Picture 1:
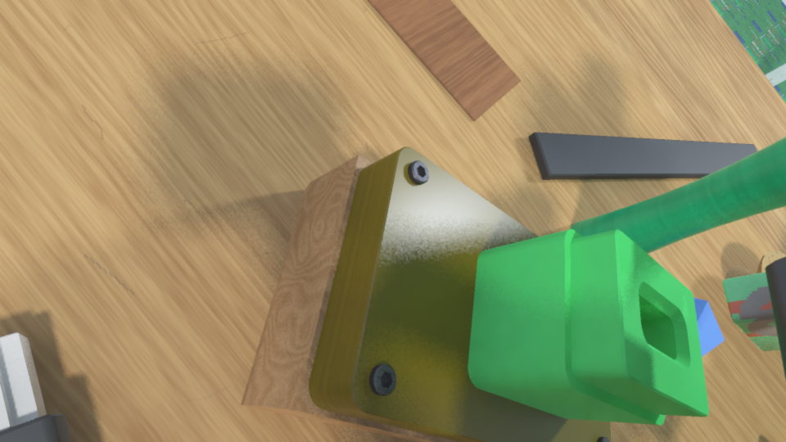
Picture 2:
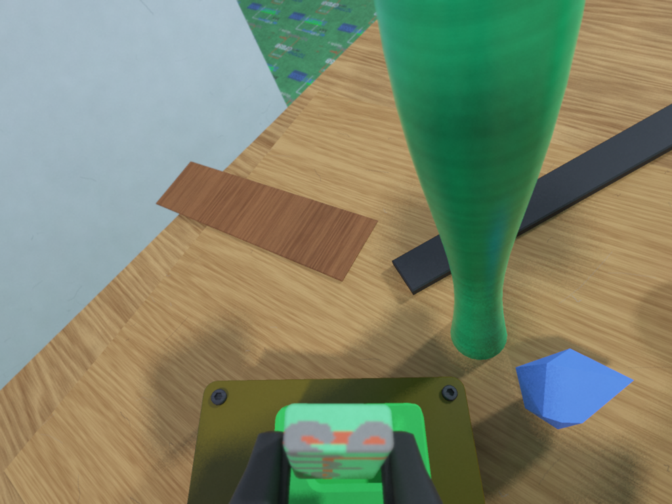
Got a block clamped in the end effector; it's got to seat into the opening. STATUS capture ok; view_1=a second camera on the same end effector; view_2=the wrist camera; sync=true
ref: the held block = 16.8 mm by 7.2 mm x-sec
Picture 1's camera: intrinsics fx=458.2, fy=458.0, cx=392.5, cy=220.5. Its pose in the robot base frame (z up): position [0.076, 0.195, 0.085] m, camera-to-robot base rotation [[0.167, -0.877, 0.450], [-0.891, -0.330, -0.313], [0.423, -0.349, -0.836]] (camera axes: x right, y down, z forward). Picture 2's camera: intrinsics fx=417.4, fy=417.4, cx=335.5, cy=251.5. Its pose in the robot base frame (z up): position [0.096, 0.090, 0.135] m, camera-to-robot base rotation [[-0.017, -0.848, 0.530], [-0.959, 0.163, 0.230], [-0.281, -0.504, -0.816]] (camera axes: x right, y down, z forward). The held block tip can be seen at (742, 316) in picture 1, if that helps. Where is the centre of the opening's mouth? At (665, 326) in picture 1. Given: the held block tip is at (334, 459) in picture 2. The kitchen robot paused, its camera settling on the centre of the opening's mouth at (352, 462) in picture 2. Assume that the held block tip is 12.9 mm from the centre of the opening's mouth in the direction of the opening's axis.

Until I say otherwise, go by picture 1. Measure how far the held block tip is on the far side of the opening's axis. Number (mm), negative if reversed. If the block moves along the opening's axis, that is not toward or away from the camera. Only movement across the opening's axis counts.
-4.1
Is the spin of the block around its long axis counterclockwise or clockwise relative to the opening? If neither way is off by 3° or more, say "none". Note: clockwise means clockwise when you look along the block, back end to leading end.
none
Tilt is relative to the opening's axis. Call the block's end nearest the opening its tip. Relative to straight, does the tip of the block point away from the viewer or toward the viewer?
toward
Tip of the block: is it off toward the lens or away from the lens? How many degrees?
Toward the lens, 2.5°
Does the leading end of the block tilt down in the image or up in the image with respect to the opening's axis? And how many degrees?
down, 3.3°
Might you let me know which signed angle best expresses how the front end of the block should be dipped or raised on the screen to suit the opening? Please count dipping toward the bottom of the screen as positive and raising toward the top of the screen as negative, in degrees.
-3.3°
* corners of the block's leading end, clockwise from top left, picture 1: (720, 276), (751, 312), (763, 353), (731, 321)
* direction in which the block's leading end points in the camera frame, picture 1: [-0.68, 0.29, 0.67]
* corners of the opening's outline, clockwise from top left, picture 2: (313, 443), (389, 441), (392, 482), (313, 483)
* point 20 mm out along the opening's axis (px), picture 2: (355, 451)
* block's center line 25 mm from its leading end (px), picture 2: (338, 430)
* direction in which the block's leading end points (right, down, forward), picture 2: [-0.02, 0.59, 0.81]
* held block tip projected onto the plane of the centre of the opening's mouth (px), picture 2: (335, 465)
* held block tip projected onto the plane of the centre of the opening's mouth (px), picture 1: (656, 323)
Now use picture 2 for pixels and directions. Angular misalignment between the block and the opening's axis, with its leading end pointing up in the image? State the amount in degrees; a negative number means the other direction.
-4.0
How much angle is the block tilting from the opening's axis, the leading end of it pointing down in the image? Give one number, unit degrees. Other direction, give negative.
4.0
